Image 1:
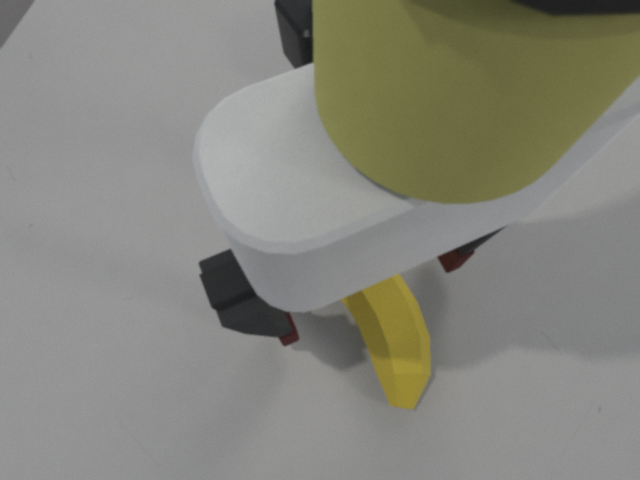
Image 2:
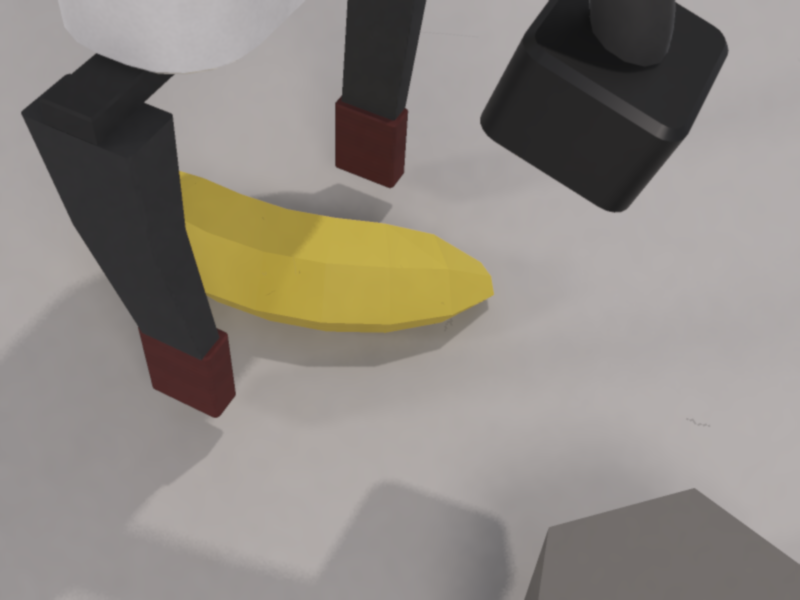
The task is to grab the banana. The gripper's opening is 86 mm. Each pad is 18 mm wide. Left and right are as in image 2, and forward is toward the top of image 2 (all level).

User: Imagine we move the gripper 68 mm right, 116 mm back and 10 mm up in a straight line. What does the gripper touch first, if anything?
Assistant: The banana
